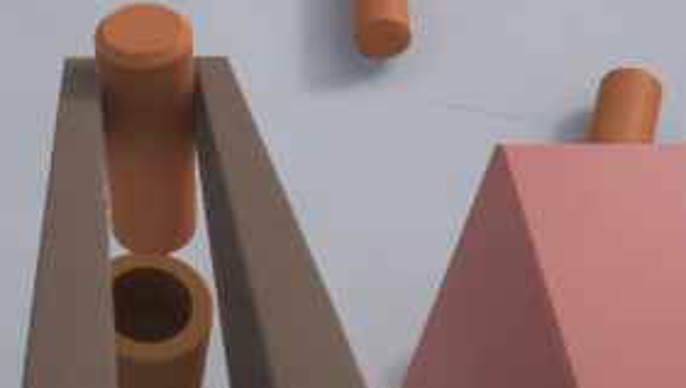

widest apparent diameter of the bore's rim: 90 px
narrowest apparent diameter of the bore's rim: 76 px
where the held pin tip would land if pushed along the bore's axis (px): [148, 297]
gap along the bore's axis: 18.1 mm
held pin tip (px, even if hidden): [154, 229]
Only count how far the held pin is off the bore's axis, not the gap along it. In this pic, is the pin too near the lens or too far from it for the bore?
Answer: Too far
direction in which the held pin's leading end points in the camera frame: [0.08, 0.74, 0.67]
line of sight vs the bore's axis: 33°
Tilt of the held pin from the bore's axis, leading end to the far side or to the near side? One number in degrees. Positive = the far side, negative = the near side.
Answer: -5
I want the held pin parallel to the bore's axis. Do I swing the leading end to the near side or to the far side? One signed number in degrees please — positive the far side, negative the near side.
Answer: 5
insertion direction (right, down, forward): [0.00, 0.67, 0.74]
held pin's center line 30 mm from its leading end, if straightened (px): [165, 89]
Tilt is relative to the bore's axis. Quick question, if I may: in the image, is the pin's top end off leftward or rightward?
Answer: It is off 5° leftward.
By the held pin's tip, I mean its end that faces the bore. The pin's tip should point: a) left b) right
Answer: a
